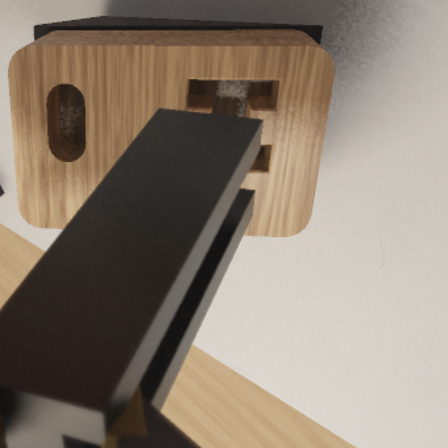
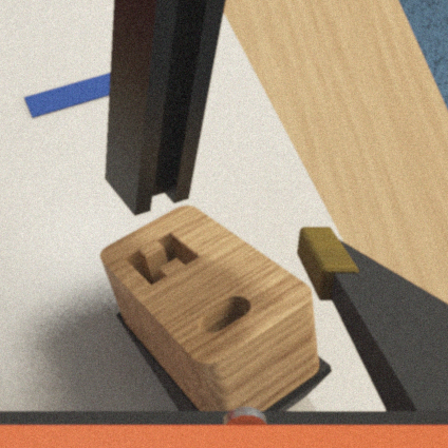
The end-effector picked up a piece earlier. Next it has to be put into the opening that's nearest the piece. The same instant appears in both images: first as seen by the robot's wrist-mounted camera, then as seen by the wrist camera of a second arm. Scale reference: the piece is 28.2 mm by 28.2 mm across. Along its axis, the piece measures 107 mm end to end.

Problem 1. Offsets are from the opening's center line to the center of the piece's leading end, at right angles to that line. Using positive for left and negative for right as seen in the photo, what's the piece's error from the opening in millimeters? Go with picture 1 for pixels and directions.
+7.3 mm

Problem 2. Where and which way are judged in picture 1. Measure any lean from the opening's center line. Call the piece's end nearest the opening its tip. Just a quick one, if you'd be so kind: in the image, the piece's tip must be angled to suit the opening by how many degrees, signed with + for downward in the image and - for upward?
+13.1°

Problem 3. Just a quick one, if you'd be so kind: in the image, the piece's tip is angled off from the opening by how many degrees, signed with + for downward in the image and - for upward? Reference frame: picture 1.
-13.1°

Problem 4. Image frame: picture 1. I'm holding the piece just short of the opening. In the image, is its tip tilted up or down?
Up

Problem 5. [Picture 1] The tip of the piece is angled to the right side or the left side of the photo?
It is angled to the right side.
